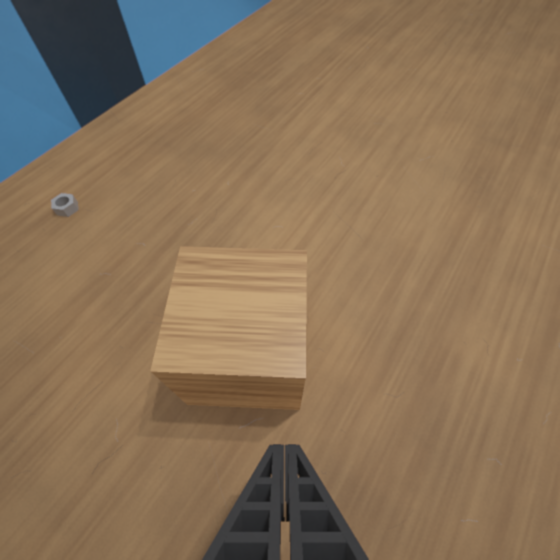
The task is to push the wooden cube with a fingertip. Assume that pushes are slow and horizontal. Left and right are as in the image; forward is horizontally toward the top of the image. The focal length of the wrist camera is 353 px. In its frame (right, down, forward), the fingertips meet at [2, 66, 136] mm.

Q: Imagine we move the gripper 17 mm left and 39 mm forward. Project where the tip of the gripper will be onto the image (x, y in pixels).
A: [245, 355]

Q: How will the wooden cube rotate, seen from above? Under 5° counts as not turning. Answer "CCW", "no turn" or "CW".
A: no turn
